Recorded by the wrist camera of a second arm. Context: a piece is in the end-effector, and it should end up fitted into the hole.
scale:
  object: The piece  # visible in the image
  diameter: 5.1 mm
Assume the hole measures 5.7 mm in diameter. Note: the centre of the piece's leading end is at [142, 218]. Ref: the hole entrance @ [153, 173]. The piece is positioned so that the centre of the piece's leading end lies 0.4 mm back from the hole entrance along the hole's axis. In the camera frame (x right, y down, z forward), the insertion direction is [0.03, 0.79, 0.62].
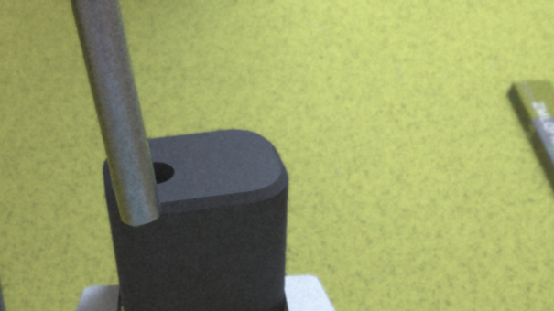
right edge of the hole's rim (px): [174, 170]
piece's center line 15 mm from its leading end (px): [117, 102]
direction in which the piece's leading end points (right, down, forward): [0.13, 0.84, 0.53]
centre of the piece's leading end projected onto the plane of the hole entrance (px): [142, 221]
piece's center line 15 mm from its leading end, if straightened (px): [128, 107]

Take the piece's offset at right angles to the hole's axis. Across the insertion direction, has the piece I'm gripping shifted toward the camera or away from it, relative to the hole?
It has shifted toward the camera.

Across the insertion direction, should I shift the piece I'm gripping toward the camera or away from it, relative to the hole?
I should shift it away from the camera.

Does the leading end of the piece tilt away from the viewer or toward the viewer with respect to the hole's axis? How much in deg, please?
7° toward

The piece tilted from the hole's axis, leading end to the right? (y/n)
yes

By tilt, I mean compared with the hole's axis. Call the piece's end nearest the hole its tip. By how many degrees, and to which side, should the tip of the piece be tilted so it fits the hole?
5° to the left
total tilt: 8°
